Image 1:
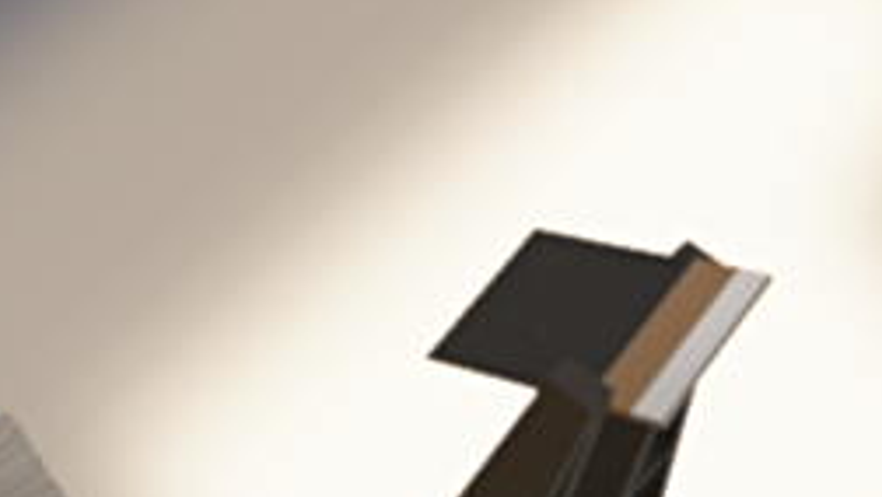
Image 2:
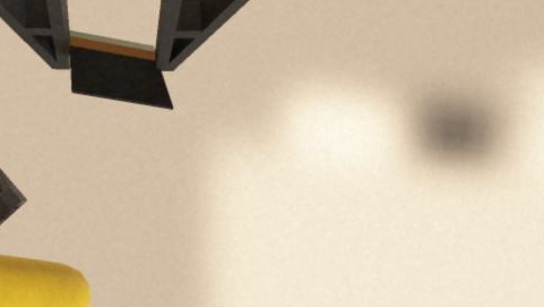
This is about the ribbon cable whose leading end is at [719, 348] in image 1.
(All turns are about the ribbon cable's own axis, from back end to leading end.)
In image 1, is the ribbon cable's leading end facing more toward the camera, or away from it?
toward
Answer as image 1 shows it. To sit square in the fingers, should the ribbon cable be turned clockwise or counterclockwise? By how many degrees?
clockwise, 12°
